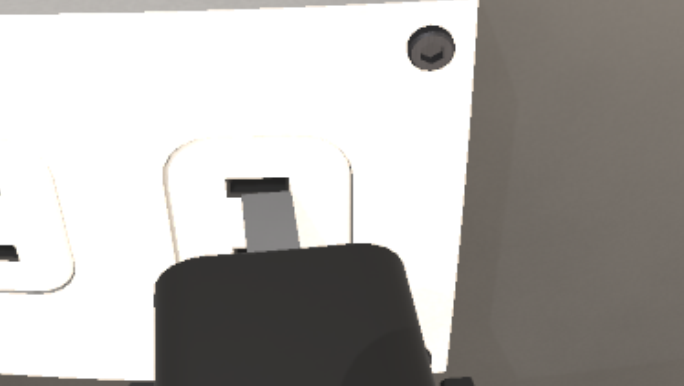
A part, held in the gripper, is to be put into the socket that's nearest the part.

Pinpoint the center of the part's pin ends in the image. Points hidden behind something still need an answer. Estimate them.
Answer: (267, 229)
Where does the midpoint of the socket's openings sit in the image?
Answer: (260, 222)
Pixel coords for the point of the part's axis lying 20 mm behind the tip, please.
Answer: (283, 348)
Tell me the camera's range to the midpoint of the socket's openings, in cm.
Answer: 13.0 cm
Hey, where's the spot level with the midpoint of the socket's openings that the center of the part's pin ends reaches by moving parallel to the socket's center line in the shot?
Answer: (267, 225)
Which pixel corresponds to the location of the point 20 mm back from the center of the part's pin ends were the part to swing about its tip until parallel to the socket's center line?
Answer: (264, 347)
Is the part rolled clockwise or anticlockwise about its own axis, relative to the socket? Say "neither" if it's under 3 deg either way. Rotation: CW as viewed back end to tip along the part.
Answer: neither
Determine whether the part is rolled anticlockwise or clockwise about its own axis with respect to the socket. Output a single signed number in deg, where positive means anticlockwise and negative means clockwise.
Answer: -1
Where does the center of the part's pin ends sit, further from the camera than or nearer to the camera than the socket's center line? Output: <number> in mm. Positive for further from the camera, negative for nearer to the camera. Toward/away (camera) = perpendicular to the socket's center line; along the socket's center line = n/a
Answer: +0.6
